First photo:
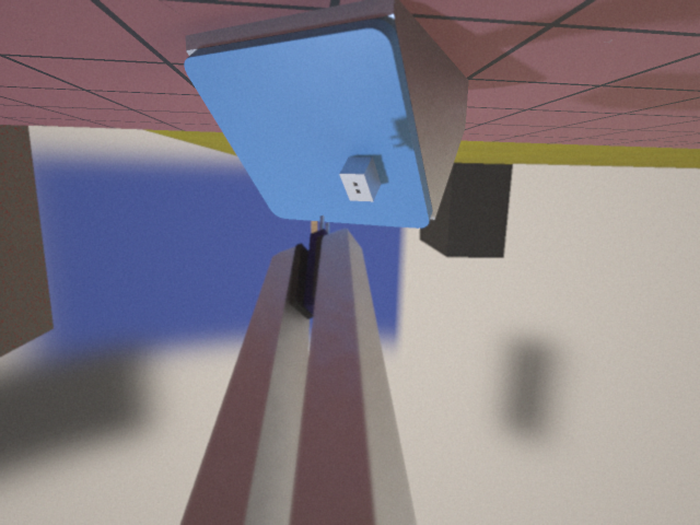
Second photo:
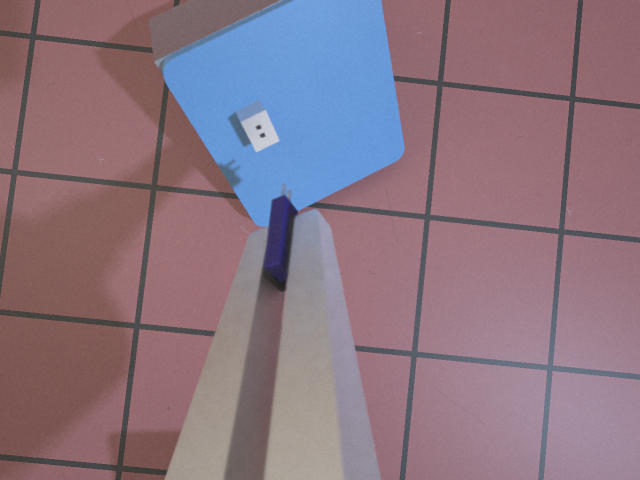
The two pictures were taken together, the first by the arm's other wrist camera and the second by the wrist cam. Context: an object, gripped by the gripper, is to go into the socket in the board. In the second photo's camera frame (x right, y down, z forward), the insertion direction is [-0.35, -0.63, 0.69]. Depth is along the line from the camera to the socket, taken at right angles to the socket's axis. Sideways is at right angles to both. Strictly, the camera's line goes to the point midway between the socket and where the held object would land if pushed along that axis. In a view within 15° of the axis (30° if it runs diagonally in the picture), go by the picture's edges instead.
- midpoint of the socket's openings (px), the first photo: (356, 188)
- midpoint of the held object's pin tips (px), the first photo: (325, 220)
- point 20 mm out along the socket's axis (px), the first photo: (328, 244)
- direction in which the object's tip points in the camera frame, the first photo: [0.00, -0.76, 0.65]
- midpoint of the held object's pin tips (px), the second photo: (286, 187)
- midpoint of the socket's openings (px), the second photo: (260, 131)
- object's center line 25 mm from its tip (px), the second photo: (279, 270)
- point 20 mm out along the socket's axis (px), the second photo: (281, 169)
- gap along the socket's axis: 18 mm
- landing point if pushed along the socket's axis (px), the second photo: (268, 153)
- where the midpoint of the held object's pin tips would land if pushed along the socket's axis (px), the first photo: (352, 168)

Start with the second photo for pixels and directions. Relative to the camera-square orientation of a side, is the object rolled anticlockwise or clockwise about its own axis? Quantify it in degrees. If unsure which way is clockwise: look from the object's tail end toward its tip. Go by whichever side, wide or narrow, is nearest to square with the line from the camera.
anticlockwise, 35°

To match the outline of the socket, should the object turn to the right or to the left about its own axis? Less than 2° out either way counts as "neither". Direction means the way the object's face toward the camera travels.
right

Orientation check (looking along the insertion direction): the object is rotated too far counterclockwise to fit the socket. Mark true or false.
True

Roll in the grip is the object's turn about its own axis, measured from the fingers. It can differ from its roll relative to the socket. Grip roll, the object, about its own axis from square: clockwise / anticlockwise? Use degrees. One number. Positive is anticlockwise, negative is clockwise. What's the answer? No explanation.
0

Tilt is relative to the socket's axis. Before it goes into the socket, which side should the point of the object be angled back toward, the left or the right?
It should be angled back toward the left.

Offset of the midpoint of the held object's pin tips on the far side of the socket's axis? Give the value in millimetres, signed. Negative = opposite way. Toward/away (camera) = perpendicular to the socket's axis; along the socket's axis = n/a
+7
